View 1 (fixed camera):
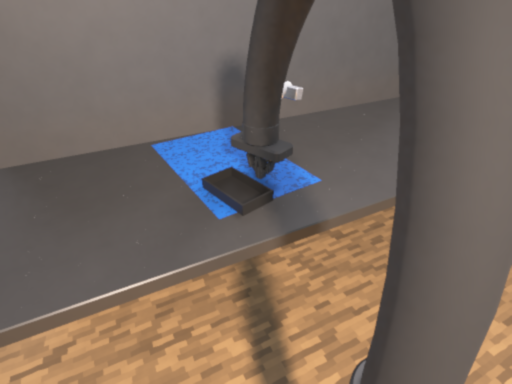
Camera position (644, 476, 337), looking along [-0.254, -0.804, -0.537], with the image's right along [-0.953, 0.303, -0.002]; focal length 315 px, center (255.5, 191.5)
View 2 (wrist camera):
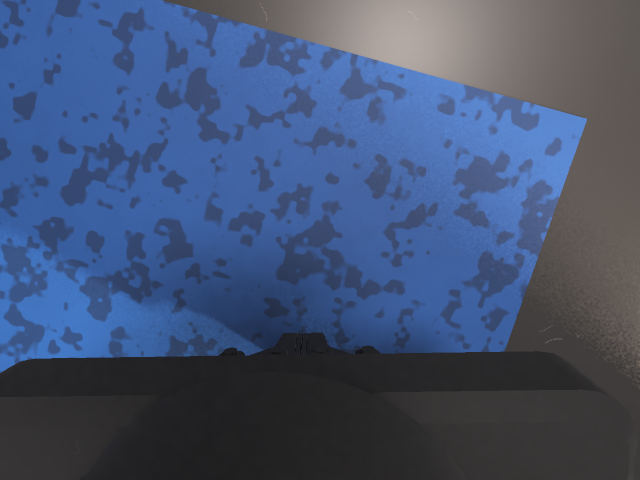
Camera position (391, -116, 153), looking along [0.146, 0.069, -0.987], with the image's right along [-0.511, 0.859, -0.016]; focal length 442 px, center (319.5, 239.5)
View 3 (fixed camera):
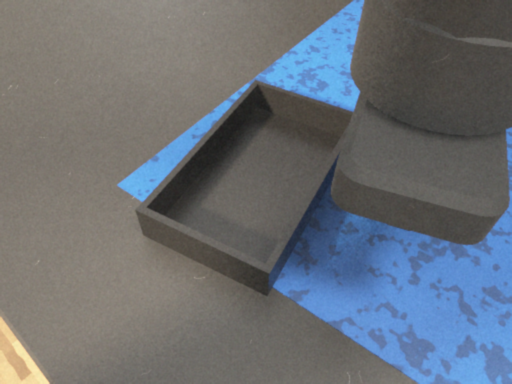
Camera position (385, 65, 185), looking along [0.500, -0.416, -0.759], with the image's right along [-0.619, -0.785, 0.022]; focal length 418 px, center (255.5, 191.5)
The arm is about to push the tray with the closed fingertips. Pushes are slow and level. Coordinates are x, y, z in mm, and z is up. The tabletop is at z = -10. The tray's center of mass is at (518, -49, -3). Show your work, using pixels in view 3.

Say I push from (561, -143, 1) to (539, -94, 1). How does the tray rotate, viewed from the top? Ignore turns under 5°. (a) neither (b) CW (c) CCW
Center of mass: (260, 174)
Path: (323, 82) to (293, 123)
The line of the push goes through the center of mass.
That leaves almost no lever to turn it.
Answer: a
